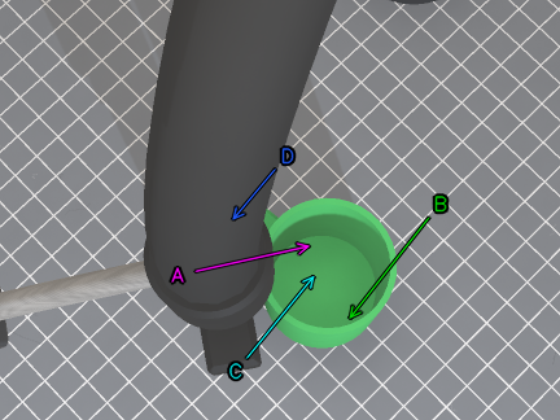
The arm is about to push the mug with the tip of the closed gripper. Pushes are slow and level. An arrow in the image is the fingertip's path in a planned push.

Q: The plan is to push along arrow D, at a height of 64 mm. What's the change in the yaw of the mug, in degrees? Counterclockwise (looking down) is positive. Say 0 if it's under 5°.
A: 25
